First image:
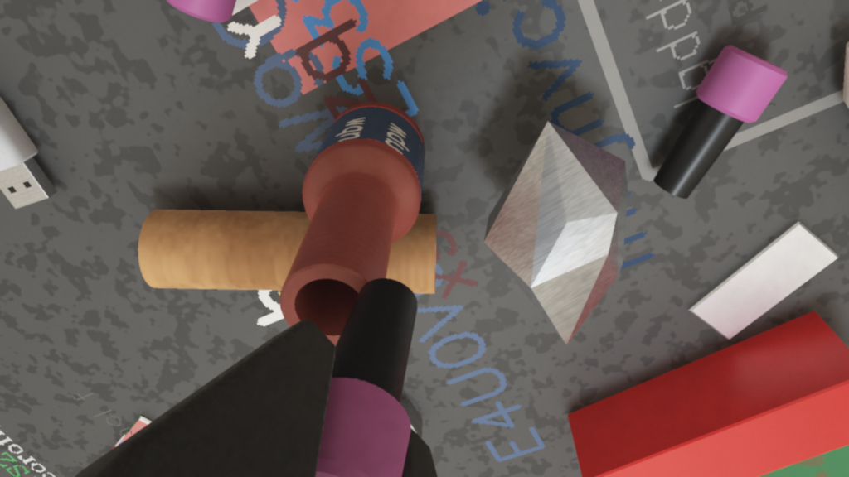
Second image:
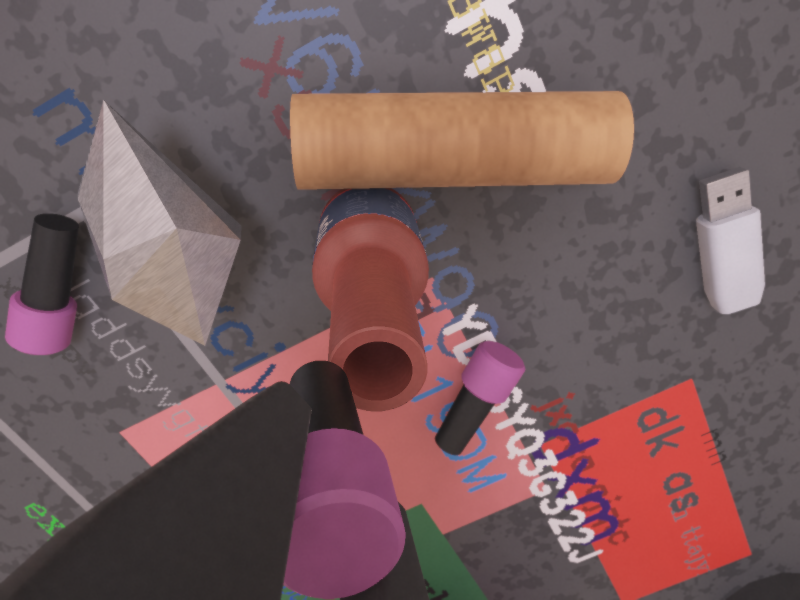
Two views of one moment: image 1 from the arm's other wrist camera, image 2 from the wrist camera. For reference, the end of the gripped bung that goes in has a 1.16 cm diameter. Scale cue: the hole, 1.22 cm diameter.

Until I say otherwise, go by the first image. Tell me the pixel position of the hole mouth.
(329,308)
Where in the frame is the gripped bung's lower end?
(387,302)
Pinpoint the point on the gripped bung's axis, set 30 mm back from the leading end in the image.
(341,451)
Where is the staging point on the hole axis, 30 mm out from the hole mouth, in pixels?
(289,446)
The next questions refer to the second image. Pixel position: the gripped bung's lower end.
(319,386)
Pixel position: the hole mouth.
(377,371)
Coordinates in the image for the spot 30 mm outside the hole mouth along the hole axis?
(386,499)
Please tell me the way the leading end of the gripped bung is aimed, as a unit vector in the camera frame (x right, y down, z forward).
[-0.18, -0.37, 0.91]
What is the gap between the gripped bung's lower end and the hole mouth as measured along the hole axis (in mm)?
0.8 mm
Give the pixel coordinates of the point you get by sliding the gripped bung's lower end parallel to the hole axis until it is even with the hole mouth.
(319,384)
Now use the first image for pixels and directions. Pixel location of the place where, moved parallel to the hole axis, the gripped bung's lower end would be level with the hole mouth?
(388,299)
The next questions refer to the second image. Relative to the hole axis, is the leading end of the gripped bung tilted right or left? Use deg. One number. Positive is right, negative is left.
-6
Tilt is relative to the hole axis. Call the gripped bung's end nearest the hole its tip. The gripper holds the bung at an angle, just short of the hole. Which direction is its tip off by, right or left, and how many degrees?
Left, 6 degrees
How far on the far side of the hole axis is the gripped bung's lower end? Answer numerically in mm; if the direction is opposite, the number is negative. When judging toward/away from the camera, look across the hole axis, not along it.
2.5
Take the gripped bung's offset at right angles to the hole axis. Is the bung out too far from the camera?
Yes
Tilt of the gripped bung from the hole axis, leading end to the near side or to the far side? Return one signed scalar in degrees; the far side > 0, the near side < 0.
4
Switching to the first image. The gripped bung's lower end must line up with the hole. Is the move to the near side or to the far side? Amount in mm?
far side, 4.3 mm
